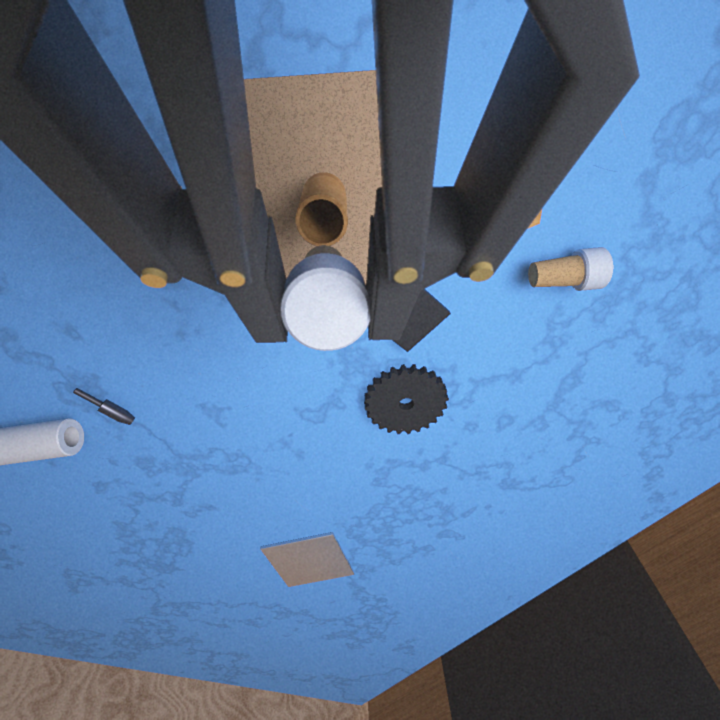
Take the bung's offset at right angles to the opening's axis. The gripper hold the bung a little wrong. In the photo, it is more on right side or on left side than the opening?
Right side
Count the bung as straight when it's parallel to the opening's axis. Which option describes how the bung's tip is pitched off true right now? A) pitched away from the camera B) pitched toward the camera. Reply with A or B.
A
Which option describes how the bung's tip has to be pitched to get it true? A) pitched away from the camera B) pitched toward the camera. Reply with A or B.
B
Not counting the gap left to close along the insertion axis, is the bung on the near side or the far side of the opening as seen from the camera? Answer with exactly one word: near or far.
far
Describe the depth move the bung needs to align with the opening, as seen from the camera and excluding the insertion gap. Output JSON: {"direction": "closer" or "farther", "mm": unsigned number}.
{"direction": "closer", "mm": 6}
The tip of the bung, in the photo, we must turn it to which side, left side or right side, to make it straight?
right
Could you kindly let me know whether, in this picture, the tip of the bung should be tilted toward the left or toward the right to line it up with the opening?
The tip should be tilted toward the right.
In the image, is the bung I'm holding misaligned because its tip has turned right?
No
